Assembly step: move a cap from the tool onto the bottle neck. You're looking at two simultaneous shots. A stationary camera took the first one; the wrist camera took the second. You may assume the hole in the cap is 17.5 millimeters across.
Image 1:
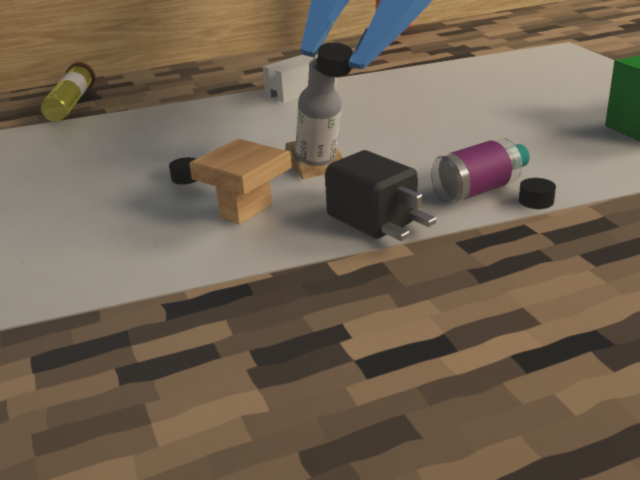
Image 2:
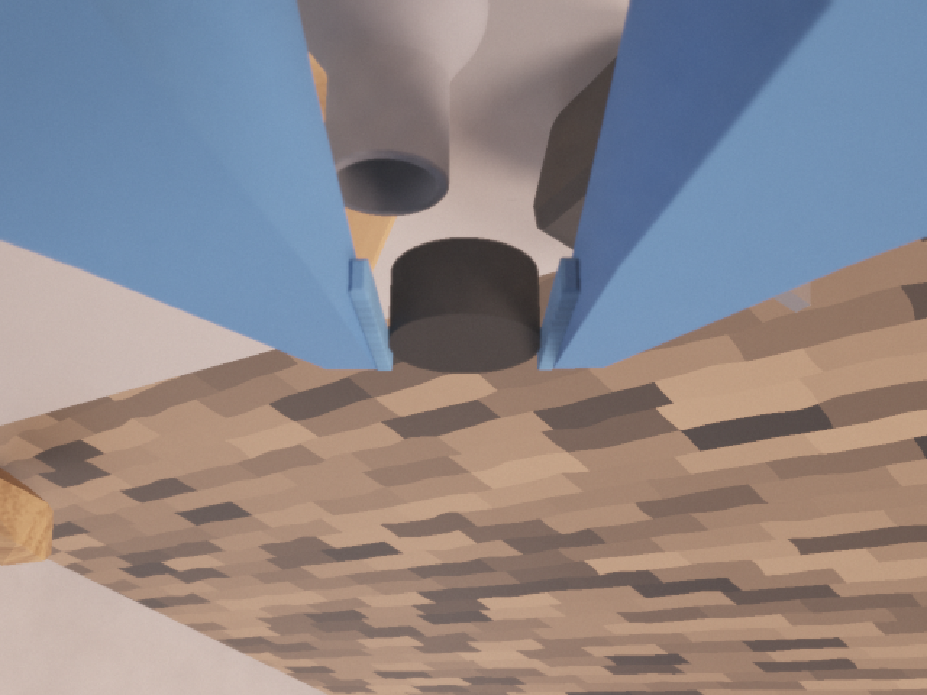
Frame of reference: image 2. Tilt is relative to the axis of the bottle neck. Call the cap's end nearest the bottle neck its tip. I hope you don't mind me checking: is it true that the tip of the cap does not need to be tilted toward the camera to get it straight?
No
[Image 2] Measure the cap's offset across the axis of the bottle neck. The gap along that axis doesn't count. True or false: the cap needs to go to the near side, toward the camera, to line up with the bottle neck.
True
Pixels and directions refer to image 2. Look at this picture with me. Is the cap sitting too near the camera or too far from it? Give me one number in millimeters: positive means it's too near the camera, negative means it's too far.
-10.9 mm
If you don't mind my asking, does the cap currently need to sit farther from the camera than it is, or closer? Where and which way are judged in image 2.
closer
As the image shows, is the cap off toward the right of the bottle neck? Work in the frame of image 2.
Yes
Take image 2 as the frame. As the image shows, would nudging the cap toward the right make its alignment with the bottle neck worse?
Yes
